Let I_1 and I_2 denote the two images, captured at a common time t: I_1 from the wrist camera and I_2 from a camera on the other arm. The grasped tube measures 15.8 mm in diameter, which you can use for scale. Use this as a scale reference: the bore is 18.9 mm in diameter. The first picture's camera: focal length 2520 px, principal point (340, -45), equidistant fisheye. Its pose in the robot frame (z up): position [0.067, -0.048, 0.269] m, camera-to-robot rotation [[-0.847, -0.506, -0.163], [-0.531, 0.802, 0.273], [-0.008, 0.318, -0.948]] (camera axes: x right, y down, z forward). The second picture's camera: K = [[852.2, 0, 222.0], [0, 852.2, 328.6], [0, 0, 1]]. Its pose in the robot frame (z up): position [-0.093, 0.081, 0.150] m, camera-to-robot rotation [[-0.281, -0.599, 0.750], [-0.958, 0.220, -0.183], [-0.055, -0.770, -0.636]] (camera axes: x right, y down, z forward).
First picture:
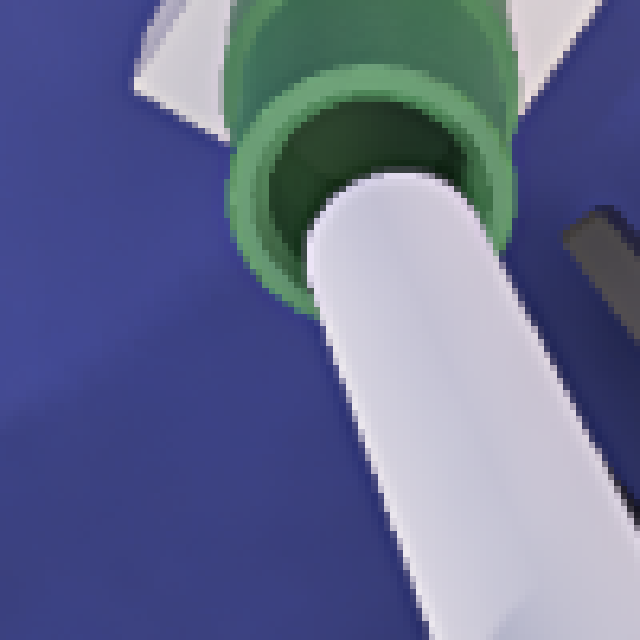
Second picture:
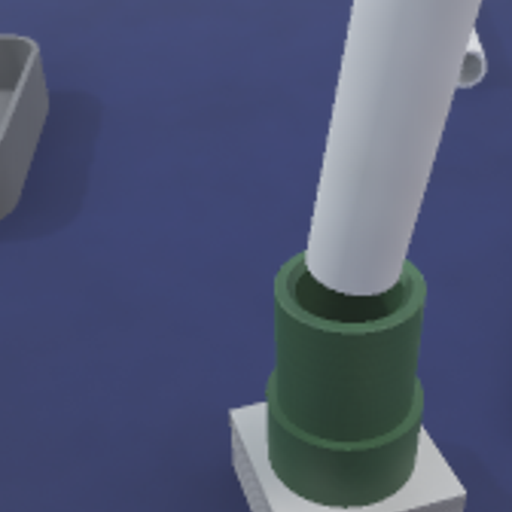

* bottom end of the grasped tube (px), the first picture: (394, 254)
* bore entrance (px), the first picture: (371, 201)
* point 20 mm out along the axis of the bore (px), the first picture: (372, 299)
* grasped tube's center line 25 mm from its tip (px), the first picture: (450, 384)
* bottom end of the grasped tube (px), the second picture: (353, 262)
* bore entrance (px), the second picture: (349, 283)
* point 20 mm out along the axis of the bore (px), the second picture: (354, 182)
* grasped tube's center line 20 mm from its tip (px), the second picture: (377, 162)
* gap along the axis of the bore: 7 mm
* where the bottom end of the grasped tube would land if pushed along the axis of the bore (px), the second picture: (351, 294)
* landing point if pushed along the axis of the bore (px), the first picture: (393, 224)
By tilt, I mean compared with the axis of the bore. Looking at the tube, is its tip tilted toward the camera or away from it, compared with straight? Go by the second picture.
away
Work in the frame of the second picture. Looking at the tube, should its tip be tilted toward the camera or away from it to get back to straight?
toward
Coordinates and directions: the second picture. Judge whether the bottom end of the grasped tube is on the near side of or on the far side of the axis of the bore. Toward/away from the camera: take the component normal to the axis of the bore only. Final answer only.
near side
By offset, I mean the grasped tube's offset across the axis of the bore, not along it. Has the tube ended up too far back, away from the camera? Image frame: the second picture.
No
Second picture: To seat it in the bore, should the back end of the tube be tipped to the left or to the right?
left
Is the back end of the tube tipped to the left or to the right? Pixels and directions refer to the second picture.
right
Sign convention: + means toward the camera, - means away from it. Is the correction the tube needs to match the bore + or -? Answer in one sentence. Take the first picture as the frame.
The correction is +.
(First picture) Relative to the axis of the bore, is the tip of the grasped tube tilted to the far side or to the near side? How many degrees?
0°
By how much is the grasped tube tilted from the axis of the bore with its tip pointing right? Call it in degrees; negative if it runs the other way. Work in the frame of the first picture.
-9
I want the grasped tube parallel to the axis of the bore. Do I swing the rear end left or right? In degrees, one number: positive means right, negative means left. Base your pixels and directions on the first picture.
-9
